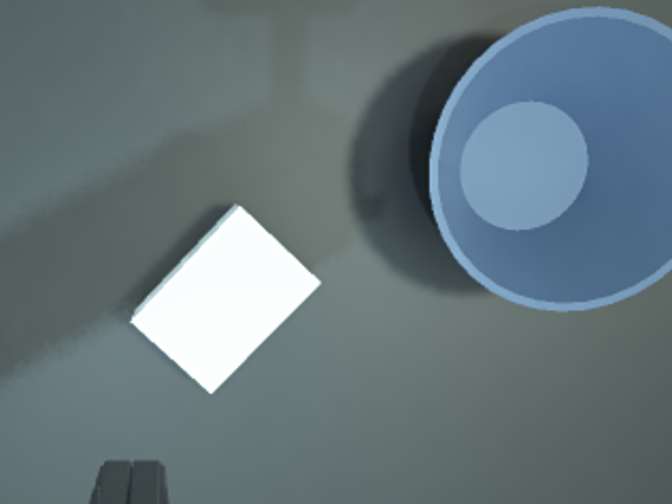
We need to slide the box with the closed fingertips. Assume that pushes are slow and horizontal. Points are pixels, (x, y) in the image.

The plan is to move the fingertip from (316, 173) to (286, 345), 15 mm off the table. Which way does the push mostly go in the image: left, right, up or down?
down

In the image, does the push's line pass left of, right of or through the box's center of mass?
Right of it

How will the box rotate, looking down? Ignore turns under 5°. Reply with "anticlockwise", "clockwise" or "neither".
clockwise
